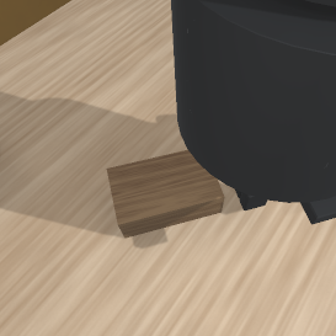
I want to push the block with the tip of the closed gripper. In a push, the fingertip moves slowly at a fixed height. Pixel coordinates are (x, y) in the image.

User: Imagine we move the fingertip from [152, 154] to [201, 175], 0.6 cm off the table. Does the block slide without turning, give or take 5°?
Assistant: No.
